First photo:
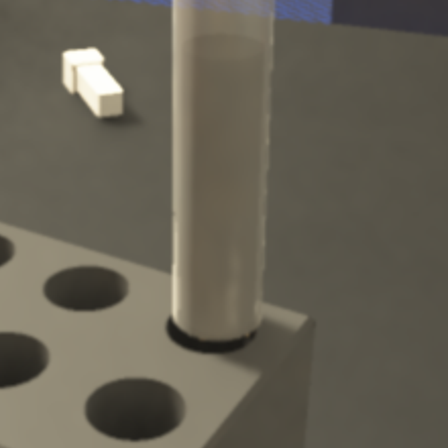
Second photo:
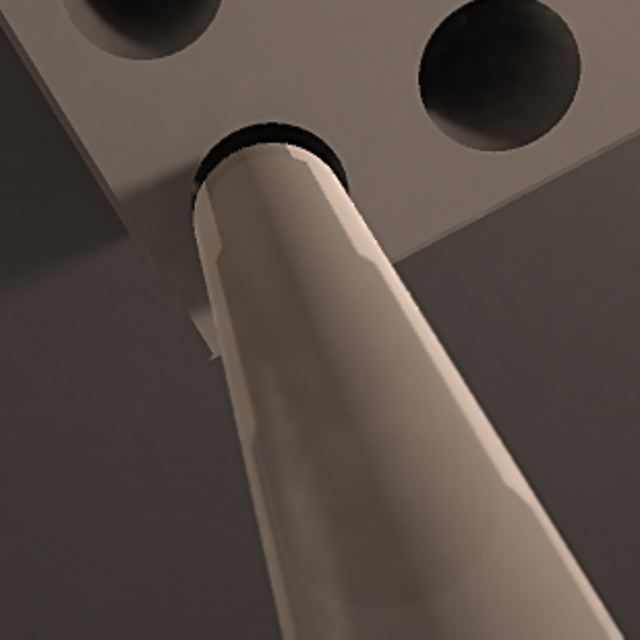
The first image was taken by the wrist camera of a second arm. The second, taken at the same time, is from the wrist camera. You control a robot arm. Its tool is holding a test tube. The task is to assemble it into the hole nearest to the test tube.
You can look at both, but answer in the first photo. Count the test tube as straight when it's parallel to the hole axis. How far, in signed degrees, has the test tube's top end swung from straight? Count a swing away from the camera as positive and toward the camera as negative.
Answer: +2°

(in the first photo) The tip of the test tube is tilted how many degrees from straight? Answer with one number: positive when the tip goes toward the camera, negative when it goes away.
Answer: +2°

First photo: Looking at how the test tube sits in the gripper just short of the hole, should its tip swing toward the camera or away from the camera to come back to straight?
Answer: Its tip should swing 2° away from the camera.

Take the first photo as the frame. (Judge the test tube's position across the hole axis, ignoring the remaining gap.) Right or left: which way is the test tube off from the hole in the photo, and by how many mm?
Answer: Right, 1.3 mm

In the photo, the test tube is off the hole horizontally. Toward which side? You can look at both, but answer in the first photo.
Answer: The right side

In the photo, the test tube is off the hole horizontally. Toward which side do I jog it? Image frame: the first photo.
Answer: The left side
